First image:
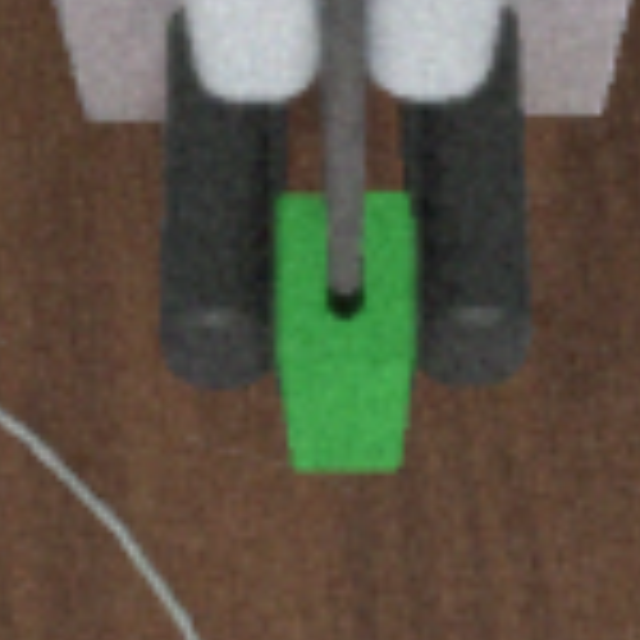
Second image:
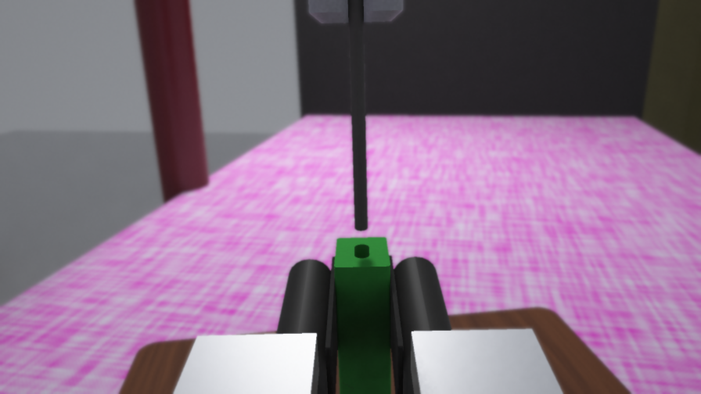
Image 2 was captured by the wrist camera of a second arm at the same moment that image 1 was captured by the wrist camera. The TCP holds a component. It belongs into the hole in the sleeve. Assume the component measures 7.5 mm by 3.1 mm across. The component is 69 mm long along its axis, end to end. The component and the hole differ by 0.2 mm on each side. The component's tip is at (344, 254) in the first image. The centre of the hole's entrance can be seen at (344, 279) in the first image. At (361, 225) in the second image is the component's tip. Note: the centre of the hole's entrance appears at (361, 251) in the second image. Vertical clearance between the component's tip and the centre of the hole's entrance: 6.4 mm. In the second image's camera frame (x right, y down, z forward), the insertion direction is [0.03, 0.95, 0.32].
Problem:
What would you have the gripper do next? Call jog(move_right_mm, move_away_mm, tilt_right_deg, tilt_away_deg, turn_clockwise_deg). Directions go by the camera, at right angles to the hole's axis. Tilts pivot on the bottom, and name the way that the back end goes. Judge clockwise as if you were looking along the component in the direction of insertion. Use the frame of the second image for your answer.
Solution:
jog(0.0, 0.0, 0, 0, 0)
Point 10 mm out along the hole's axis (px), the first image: (344, 239)
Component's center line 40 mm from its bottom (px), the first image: (343, 36)
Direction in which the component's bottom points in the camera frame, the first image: [0.02, 0.22, 0.98]
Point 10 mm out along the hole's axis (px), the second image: (360, 210)
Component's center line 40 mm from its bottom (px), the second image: (356, 44)
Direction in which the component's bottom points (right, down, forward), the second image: [0.03, 0.95, 0.32]
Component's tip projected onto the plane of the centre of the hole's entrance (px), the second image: (361, 251)
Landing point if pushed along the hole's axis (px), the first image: (344, 279)
